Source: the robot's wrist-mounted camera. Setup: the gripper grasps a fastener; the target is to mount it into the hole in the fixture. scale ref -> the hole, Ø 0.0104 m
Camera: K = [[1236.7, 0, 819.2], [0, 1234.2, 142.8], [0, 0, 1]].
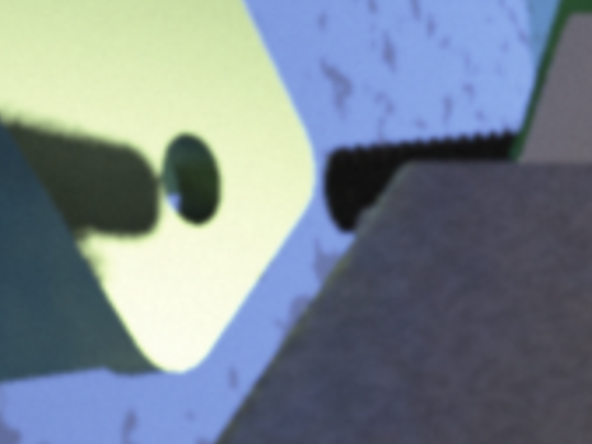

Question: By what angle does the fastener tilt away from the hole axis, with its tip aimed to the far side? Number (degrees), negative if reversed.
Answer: -5
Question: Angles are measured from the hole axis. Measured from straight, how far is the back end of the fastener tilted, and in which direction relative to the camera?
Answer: 5°, away from the camera
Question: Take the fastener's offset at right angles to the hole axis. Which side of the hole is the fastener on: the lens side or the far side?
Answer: the far side
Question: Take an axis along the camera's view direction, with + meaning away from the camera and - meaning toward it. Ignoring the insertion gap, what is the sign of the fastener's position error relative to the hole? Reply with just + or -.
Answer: +
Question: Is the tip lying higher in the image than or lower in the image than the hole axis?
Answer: Lower
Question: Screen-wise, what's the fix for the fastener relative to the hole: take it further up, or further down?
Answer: Take it further up on the screen.
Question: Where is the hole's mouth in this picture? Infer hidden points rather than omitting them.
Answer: (193, 179)
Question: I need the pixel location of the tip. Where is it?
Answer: (340, 190)
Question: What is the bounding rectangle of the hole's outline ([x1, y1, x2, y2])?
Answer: [161, 132, 222, 227]
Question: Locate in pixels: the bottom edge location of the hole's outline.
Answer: (201, 226)
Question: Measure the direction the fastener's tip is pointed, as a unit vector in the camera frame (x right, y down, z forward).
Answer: [-0.99, 0.10, 0.03]
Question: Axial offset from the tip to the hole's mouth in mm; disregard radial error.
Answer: 15.0 mm
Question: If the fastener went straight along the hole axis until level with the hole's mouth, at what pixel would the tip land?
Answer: (211, 211)
